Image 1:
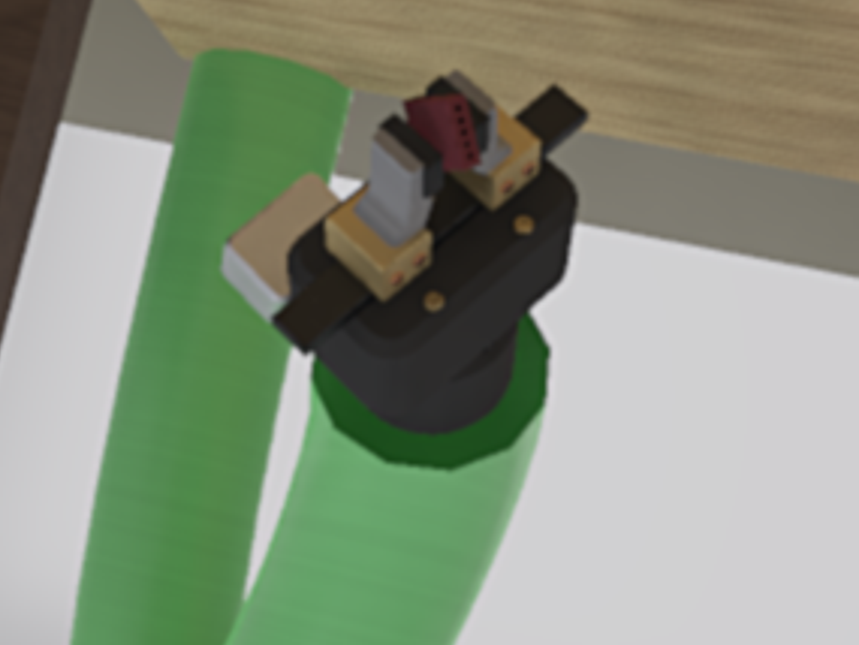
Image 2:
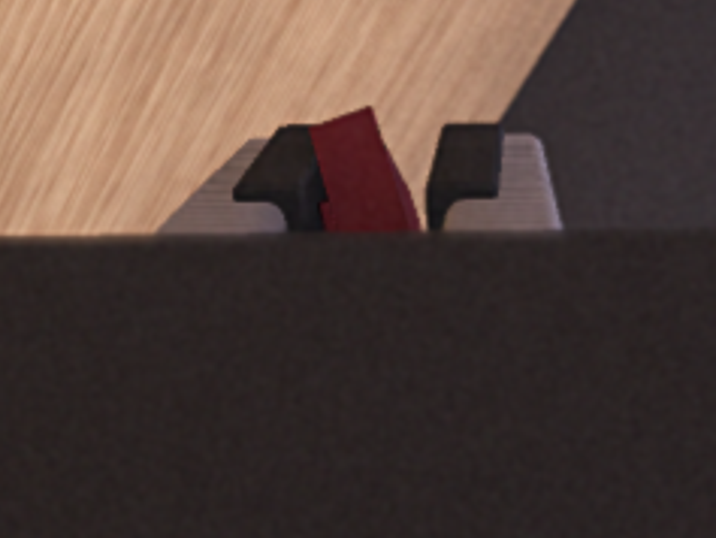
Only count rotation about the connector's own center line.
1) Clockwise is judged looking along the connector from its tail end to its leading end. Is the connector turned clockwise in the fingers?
No
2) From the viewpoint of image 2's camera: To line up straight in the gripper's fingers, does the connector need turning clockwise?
Yes
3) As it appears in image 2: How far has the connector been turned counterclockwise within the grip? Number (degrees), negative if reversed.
20
